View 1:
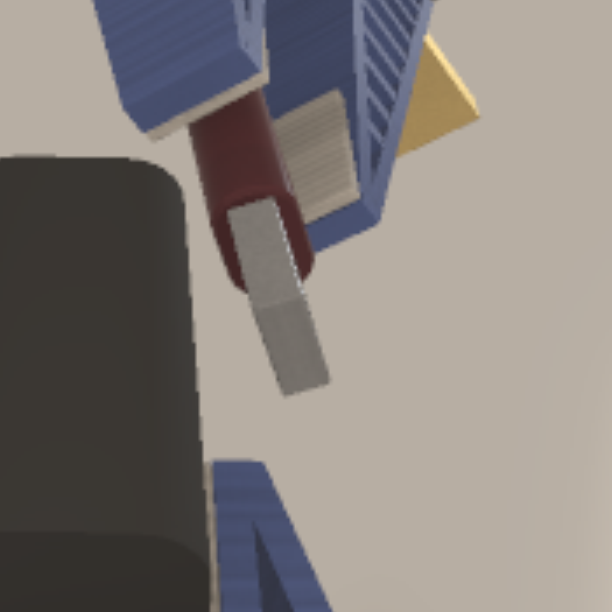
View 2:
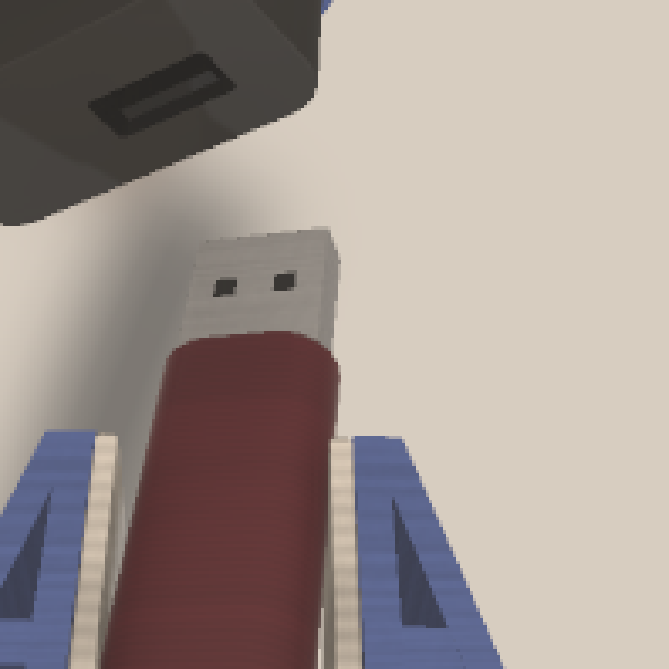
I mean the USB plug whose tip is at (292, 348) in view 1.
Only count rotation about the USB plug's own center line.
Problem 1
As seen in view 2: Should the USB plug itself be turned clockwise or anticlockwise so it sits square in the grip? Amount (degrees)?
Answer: 18° clockwise

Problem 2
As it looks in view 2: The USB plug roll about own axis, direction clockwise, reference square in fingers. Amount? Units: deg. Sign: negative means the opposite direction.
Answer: -18

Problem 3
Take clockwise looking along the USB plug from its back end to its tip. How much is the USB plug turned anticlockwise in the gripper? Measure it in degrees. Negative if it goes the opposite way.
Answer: +18
